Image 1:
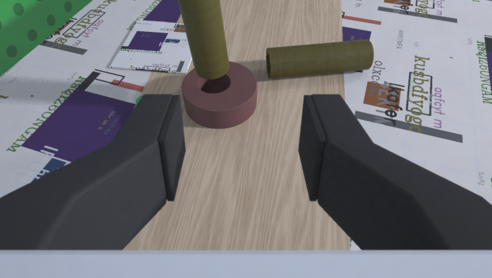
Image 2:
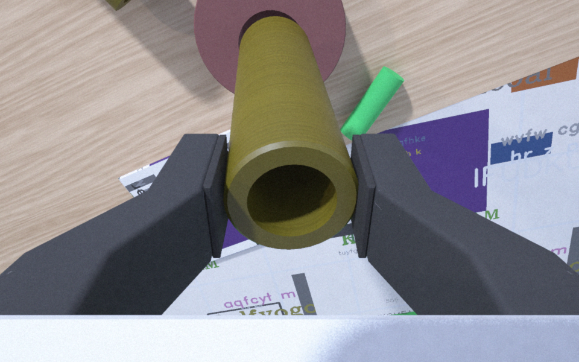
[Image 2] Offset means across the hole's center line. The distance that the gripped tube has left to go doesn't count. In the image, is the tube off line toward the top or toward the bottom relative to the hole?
Toward the top
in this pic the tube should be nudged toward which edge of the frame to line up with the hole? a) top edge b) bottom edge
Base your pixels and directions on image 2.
b
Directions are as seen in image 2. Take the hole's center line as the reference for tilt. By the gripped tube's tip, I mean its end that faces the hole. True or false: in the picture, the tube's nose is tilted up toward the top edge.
True
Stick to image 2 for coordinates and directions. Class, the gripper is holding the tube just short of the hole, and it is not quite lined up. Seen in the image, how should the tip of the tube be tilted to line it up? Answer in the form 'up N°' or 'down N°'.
down 2°
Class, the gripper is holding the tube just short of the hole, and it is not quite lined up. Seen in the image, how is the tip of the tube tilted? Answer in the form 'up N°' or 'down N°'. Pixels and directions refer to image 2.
up 2°
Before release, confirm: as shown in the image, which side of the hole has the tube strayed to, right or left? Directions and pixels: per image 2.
Right
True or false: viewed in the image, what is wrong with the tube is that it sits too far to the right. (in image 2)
True
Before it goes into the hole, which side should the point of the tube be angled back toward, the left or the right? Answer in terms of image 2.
It should be angled back toward the right.
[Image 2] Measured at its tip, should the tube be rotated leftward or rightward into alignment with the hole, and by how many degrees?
Rightward, 4°
